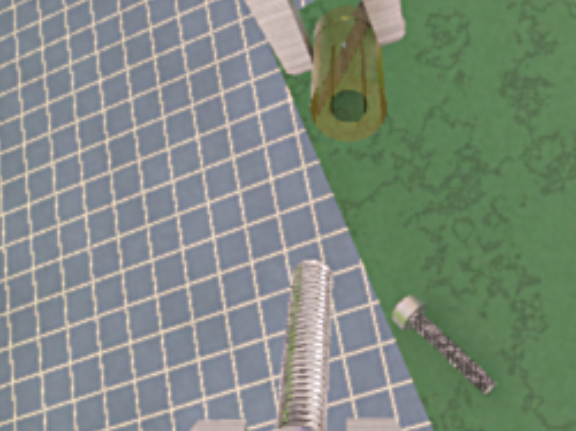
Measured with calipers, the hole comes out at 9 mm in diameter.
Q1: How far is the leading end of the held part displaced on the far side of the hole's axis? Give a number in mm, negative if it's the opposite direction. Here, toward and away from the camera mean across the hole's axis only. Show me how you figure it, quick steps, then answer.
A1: Tip at (312, 276), hole at (348, 107)
Gap along the axis ≈ 62.5 mm
Pushed straight in, it lands at (318, 119)
Its miss has a component of 12.4 px farther from the camera
Scale that way ≈ 3.66 px/mm
Offset = 12.4 / 3.66 = 3.4 mm
Answer: 3.4
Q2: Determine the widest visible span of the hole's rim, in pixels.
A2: 37
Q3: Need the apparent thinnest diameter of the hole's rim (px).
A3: 33
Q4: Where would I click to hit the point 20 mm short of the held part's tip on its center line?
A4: (306, 346)
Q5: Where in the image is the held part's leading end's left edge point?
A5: (292, 275)
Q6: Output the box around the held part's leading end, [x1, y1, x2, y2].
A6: [292, 259, 332, 292]
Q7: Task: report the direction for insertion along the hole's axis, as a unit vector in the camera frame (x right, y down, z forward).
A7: [0.02, -0.40, 0.92]
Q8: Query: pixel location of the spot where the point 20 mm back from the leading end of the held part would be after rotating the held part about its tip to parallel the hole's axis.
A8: (309, 346)
